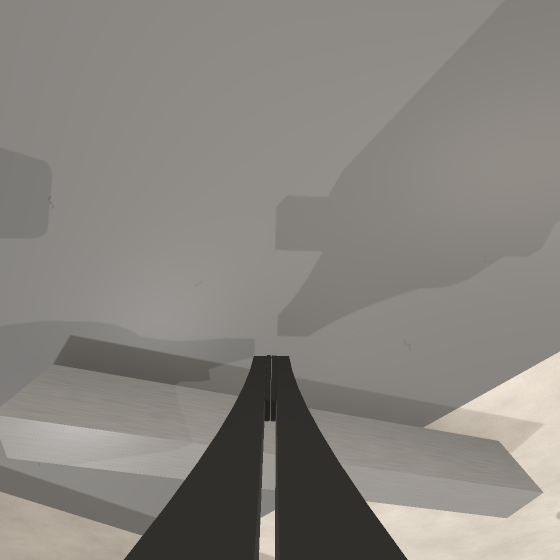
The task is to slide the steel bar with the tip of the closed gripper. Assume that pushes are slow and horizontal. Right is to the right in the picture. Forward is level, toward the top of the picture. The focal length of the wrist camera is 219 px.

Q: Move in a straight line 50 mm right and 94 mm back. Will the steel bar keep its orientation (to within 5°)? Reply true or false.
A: false

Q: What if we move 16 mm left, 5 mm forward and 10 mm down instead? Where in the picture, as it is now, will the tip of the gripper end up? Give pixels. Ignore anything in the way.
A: [236, 341]
